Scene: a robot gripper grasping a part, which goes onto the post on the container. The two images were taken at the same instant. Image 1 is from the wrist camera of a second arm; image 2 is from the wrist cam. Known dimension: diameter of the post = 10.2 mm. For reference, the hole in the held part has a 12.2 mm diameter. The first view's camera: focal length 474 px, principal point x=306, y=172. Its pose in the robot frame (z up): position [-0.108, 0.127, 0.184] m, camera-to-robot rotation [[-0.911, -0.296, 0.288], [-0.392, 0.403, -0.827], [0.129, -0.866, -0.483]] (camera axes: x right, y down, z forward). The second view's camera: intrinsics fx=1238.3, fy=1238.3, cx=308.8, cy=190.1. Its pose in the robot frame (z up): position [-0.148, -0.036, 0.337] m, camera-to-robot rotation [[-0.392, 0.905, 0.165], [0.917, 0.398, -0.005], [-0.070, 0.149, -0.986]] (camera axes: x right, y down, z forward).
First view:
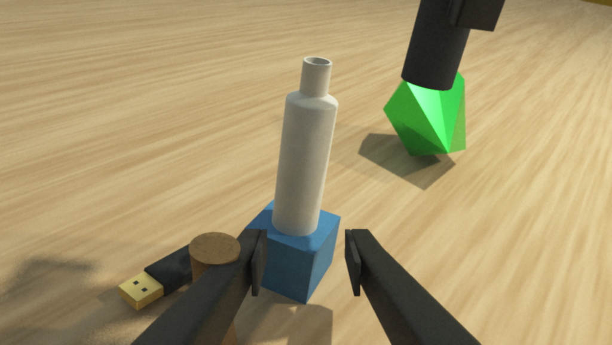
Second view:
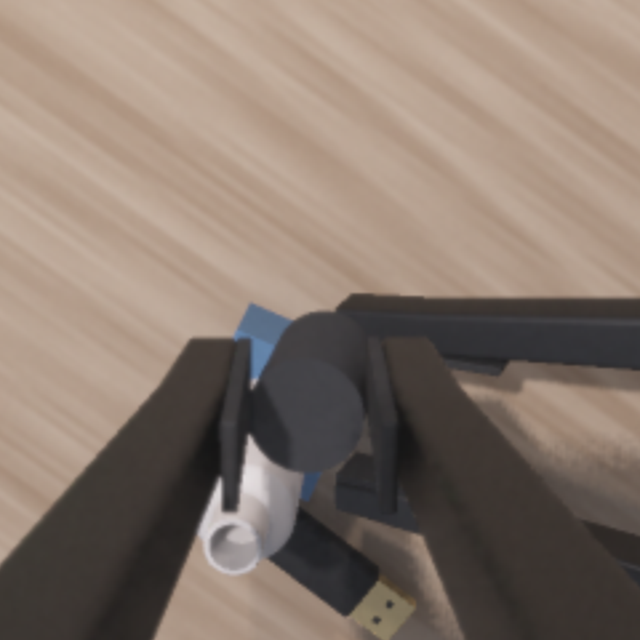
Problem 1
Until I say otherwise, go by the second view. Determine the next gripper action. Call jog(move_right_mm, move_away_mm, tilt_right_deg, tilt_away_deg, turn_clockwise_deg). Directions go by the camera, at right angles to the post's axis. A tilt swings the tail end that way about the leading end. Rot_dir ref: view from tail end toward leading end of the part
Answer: jog(-6.8, 36.9, 2, 2, 0)
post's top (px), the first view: x=317, y=60
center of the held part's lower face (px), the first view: x=425, y=82
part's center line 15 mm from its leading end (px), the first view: x=439, y=34
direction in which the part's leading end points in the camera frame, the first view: [-0.17, 0.87, 0.46]
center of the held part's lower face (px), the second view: x=324, y=359
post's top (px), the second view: x=232, y=547
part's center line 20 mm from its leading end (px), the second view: x=313, y=392
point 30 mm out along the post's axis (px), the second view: x=206, y=636
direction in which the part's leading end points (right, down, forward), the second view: [0.10, -0.11, 0.99]
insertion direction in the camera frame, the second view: [0.07, -0.15, 0.99]
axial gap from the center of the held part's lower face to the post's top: 2 mm
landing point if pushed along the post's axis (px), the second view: x=325, y=355
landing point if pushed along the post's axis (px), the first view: x=424, y=88

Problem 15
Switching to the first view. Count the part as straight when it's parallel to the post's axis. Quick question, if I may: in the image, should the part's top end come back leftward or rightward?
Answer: It should come back 2° leftward.

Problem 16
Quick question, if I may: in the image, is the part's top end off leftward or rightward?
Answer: It is off 2° rightward.

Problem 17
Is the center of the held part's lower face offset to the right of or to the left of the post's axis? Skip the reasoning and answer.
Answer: right

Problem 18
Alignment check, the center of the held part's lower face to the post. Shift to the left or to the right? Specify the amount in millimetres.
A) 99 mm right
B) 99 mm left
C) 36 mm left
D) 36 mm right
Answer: C
